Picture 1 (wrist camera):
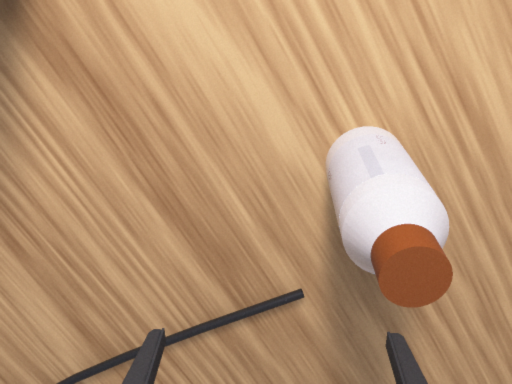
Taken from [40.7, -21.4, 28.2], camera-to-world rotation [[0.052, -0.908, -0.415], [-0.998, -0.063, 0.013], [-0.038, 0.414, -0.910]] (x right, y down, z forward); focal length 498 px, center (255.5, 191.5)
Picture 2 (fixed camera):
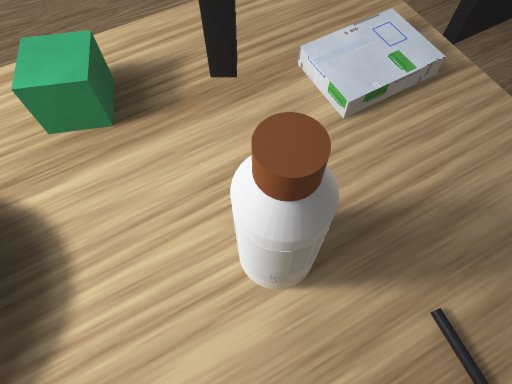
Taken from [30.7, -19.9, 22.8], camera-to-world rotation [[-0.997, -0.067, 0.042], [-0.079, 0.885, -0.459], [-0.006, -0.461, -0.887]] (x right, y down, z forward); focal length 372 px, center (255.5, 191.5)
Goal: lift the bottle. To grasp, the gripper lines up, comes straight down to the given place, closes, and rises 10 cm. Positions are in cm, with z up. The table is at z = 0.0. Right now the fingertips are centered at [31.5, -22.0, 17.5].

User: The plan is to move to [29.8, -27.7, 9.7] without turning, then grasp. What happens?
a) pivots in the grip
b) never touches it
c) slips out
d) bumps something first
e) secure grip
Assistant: e

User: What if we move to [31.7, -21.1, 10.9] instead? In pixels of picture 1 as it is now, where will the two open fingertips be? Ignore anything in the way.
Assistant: [175, 216] and [327, 217]

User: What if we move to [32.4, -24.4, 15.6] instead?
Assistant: [257, 274] and [459, 277]

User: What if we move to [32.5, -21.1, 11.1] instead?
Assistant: [174, 200] and [331, 201]

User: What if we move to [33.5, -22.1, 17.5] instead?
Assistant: [166, 274] and [401, 277]
